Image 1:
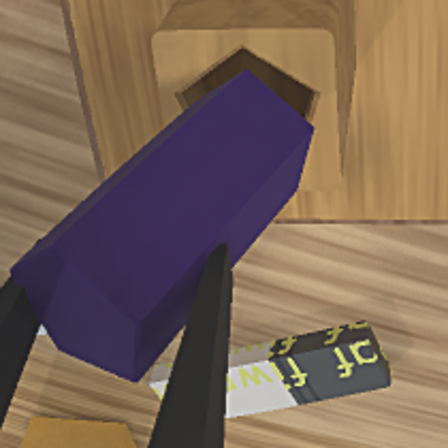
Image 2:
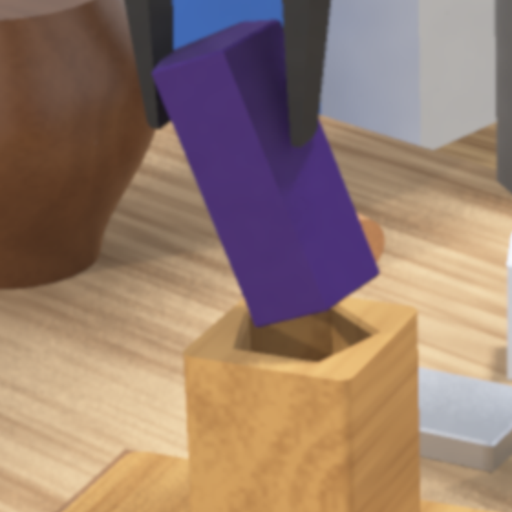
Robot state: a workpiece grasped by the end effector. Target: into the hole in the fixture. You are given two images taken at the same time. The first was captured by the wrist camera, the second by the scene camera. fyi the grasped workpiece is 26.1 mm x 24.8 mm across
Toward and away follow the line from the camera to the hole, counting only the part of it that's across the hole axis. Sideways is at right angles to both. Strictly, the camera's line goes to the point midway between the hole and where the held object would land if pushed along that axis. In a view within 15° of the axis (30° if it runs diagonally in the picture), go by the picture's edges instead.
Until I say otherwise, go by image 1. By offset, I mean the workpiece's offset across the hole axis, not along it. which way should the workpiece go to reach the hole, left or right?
left
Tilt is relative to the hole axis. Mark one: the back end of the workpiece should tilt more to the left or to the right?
right
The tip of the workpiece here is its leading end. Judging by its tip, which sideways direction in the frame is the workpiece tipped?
Right
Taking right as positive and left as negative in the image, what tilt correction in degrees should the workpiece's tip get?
-19.6°
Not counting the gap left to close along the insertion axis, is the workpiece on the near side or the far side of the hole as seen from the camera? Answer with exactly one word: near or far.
near
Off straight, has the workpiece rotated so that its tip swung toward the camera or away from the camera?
Toward the camera
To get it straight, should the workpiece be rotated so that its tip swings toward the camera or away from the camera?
Away from the camera
